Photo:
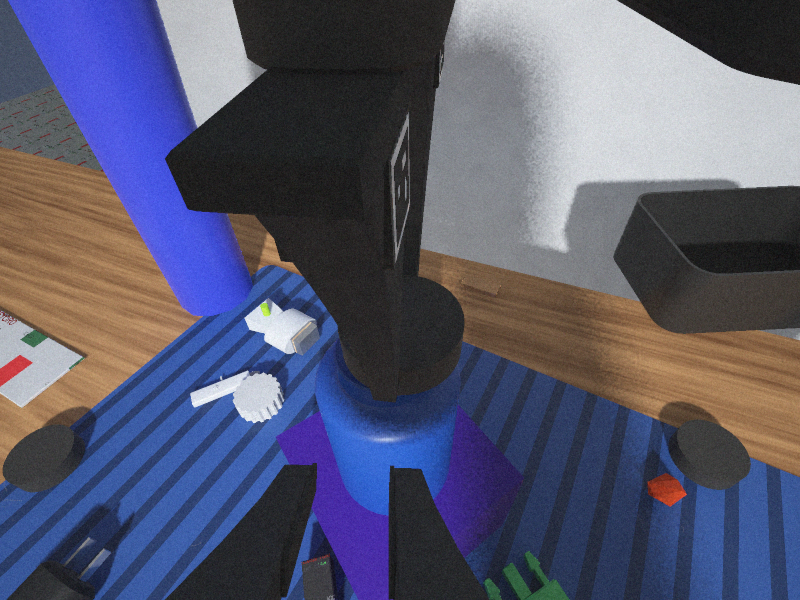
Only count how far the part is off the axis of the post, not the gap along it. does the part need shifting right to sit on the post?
no

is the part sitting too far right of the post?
yes

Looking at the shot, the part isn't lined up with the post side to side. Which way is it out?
Right

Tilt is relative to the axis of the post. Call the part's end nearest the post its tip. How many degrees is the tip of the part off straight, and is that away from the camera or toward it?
2°, away from the camera
